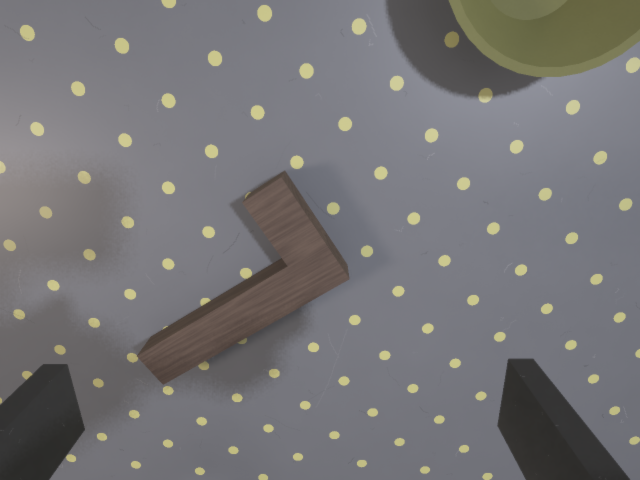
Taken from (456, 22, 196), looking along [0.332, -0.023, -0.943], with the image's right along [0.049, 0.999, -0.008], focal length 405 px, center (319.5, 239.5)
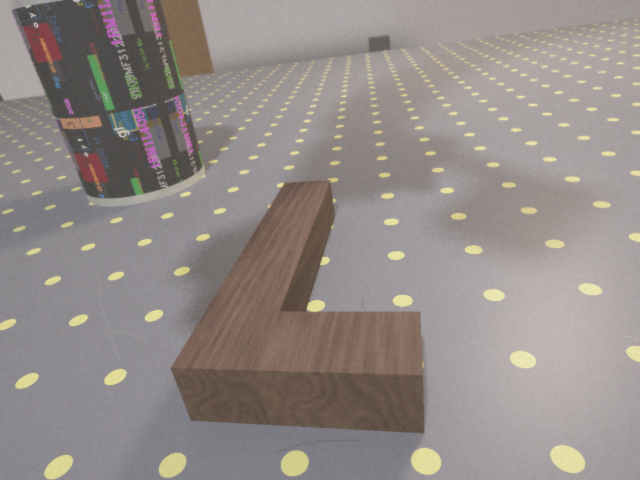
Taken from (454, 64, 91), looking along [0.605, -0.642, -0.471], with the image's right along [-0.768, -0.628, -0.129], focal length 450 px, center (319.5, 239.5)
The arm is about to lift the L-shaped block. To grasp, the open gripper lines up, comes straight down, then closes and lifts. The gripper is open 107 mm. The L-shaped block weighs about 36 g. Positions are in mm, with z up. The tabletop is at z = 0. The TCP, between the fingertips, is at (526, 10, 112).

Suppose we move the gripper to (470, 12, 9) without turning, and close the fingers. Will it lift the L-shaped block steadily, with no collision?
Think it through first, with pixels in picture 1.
Open fingertips: (183, 133) and (422, 129)
Their height above the table: 9 mm
Way in: clear.
Between the pads: nothing. They close 9 mm to the side of it.
Answer: No.
